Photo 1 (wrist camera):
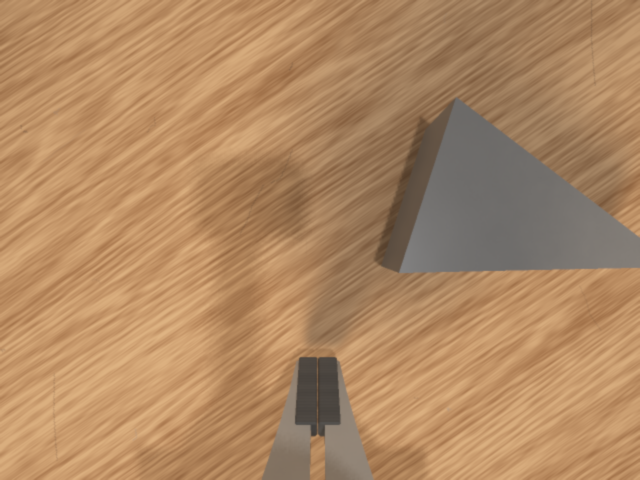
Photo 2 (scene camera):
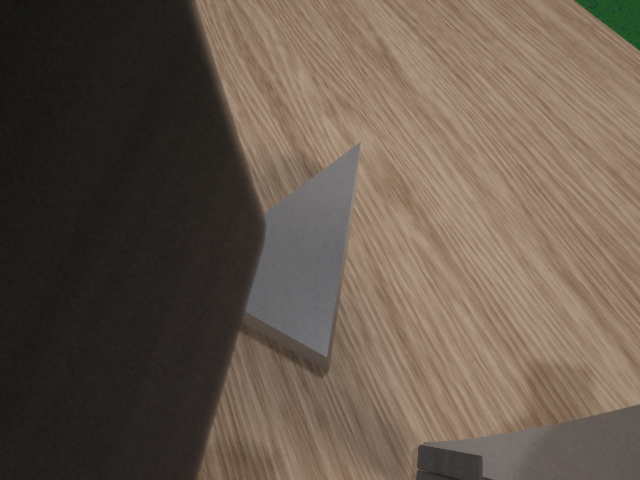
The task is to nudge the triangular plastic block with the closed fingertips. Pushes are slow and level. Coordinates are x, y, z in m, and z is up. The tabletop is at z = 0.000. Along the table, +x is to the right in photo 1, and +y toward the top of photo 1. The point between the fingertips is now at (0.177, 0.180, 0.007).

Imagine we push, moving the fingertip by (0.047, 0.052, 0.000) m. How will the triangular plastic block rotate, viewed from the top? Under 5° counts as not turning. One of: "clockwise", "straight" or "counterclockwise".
clockwise
